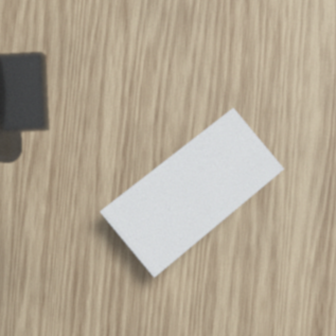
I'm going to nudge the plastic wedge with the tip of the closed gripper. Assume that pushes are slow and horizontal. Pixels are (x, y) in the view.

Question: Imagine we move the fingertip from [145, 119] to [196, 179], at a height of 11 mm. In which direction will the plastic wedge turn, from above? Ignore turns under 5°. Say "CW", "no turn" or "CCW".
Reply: CW
